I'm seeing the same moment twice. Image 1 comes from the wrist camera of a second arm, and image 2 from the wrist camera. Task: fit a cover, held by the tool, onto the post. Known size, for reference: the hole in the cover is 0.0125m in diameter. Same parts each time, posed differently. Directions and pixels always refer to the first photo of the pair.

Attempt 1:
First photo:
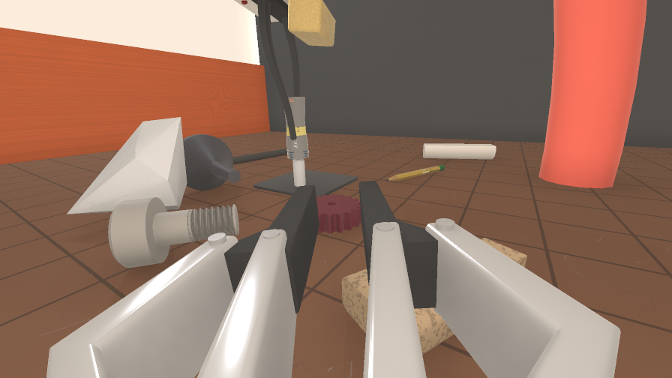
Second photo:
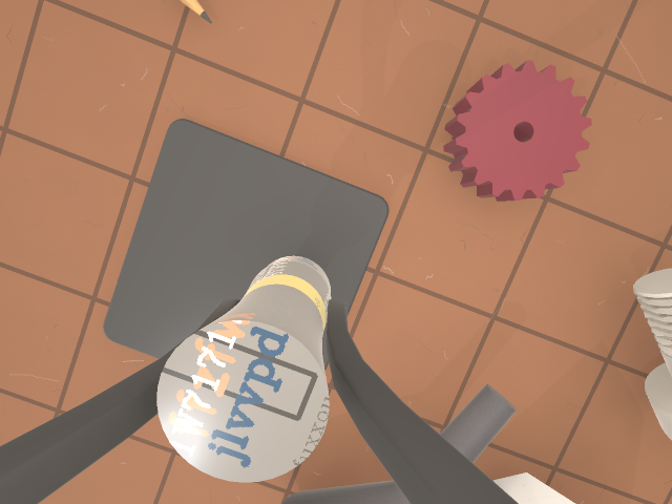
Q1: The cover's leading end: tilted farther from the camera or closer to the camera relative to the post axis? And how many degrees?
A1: Closer, 0.3°

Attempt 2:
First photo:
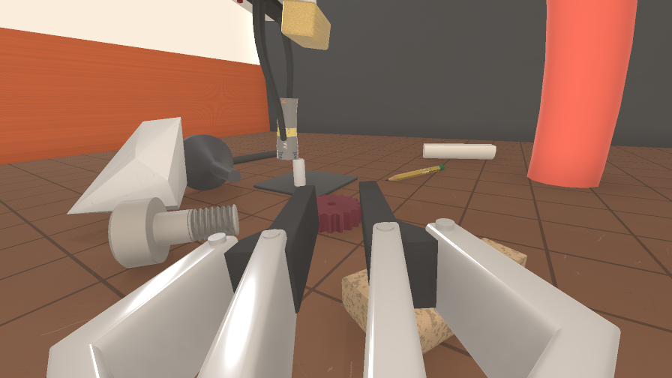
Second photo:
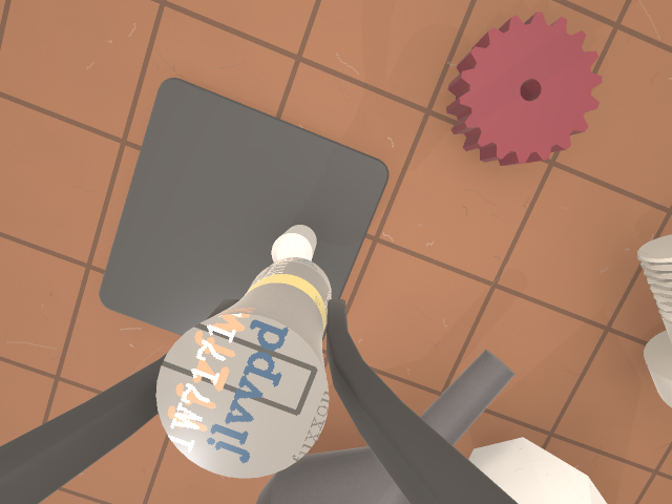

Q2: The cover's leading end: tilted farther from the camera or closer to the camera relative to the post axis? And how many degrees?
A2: Farther, 1.0°

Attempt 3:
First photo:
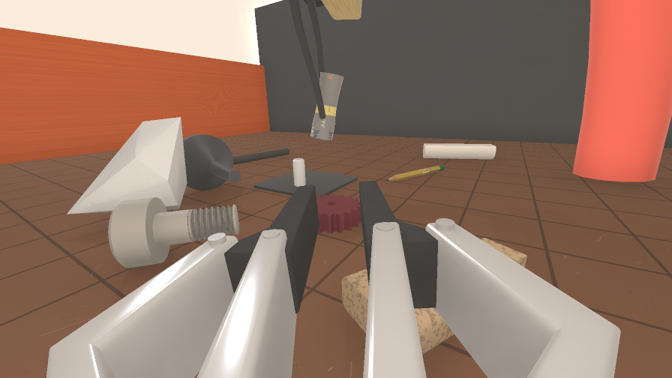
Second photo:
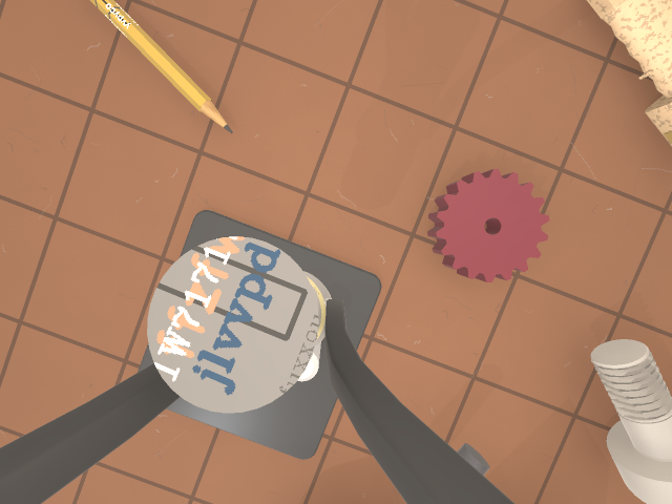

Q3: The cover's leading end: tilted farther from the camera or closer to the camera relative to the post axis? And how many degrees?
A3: Farther, 1.4°
